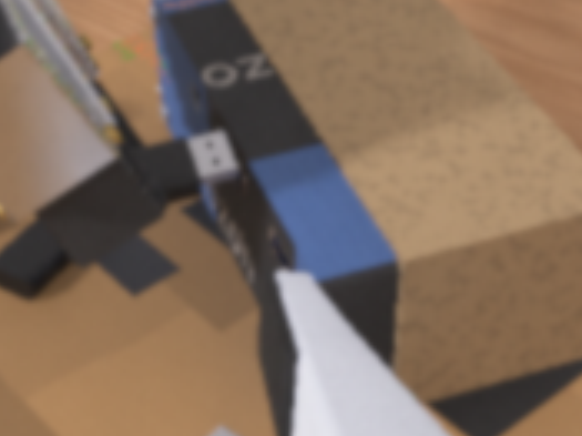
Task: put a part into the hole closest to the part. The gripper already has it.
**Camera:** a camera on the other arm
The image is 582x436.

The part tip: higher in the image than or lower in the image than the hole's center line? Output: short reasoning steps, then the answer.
Tip at [231, 156], hole at [235, 171]
Gap along the axis ≈ 2.2 mm
Pushed straight in, it lands at [240, 153]
Its miss has a component of 16.2 px up in the image
Scale that way ≈ 4.25 px/mm
Offset = 16.2 / 4.25 = 3.8 mm
So: higher
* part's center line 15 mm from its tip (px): [169, 171]
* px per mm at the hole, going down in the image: 4.2
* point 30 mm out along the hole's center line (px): [115, 201]
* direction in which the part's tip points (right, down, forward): [0.97, -0.24, 0.02]
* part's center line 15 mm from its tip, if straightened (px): [169, 171]
